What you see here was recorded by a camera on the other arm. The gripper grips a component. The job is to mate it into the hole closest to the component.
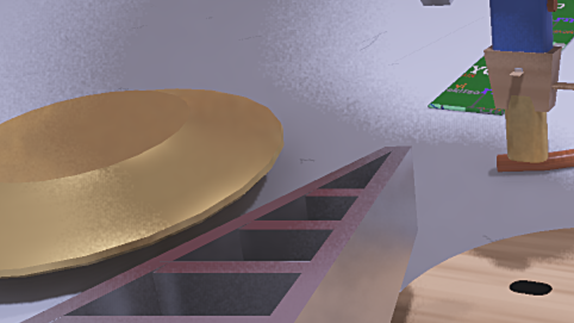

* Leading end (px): (528, 157)
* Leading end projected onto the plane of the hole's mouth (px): (530, 292)
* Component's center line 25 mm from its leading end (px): (520, 8)
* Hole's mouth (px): (530, 287)

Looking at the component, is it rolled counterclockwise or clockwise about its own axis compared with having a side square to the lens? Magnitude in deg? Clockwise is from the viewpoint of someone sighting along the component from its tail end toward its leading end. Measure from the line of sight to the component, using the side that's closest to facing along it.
Clockwise, 20.7 degrees
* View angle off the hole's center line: 60.9 degrees

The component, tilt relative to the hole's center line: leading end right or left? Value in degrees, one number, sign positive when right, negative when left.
+1.4
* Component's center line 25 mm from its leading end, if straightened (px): (524, 8)

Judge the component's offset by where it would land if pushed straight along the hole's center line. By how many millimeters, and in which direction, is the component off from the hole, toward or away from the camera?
2 mm toward the camera

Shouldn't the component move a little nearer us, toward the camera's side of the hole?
No
